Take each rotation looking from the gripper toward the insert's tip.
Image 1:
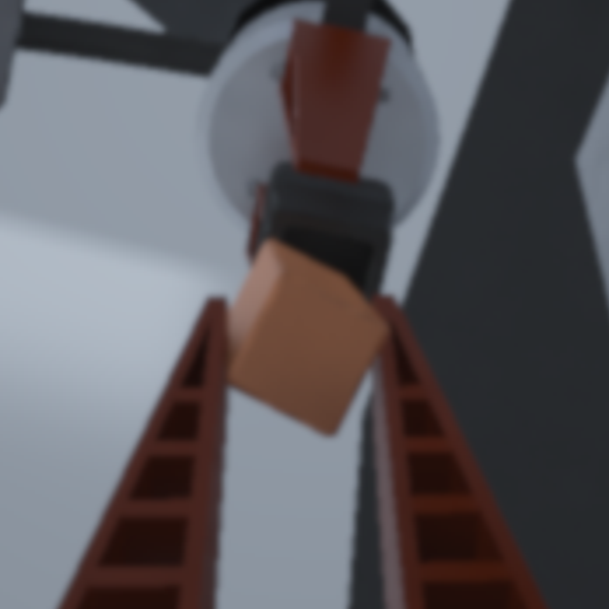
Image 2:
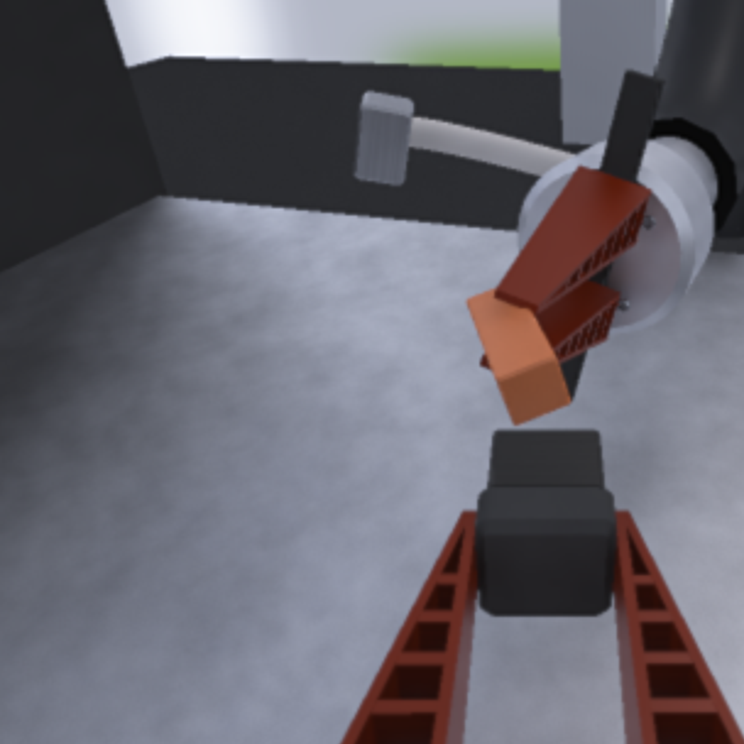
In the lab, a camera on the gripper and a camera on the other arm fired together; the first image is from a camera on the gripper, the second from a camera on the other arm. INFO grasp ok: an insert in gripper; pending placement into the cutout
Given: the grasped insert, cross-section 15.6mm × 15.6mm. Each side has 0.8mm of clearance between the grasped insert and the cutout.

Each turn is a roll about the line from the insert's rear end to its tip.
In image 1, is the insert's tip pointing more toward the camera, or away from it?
away

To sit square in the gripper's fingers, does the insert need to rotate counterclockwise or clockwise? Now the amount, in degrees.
counterclockwise, 28.0°
